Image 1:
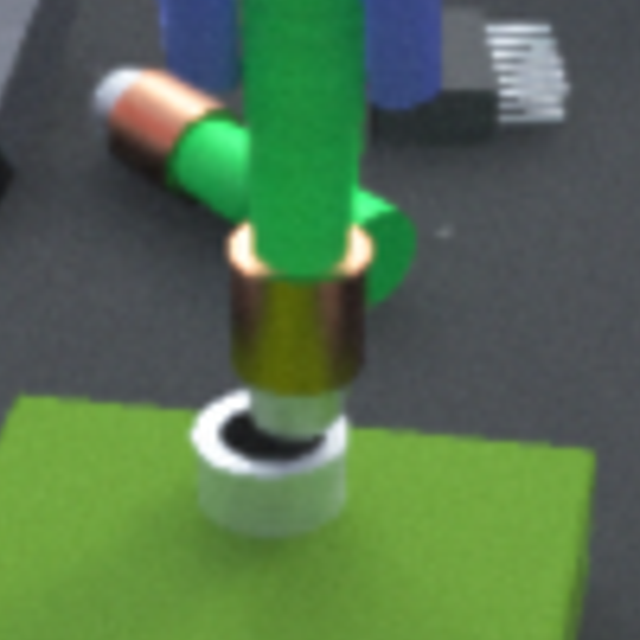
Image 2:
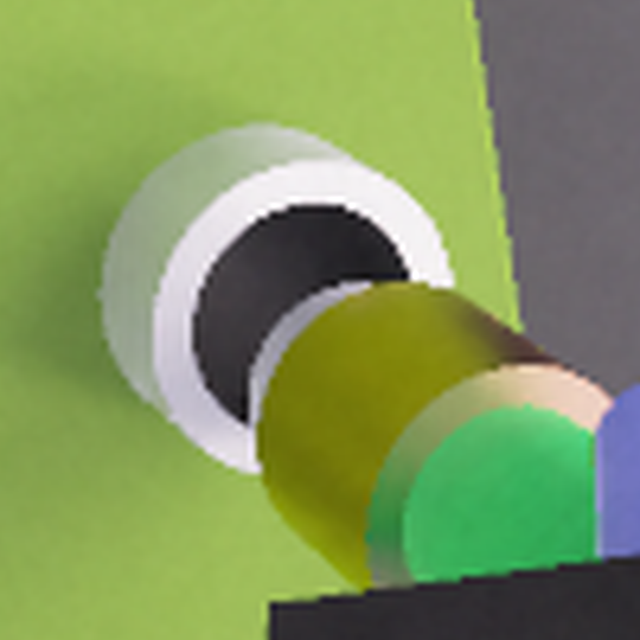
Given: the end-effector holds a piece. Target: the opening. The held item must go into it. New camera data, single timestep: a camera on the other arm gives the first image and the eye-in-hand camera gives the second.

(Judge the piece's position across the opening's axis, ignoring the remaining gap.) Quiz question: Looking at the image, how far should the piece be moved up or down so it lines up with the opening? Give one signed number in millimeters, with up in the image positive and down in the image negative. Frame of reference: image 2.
+2.3 mm
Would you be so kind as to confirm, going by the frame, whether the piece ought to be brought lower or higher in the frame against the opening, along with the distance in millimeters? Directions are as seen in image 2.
Higher, 2.3 mm
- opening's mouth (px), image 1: [271, 432]
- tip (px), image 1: [296, 414]
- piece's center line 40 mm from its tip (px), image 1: [305, 37]
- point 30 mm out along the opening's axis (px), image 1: [270, 158]
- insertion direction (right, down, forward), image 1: [0.06, 0.80, 0.60]
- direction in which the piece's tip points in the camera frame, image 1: [0.04, 0.79, 0.61]
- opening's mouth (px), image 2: [304, 319]
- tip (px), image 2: [337, 379]
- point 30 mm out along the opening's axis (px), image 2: [591, 530]
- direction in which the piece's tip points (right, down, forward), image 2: [-0.41, -0.13, 0.90]
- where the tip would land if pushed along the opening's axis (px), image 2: [320, 365]
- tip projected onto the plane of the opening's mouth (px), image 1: [295, 432]
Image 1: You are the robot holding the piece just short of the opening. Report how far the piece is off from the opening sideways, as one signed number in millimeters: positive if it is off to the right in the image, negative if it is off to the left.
+2.4 mm
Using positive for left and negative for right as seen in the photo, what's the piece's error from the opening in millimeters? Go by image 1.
-2.4 mm
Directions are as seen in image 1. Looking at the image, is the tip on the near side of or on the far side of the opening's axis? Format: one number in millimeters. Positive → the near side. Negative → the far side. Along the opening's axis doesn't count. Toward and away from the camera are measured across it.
0.0
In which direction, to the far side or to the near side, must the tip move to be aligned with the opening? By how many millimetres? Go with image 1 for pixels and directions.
0.0 mm
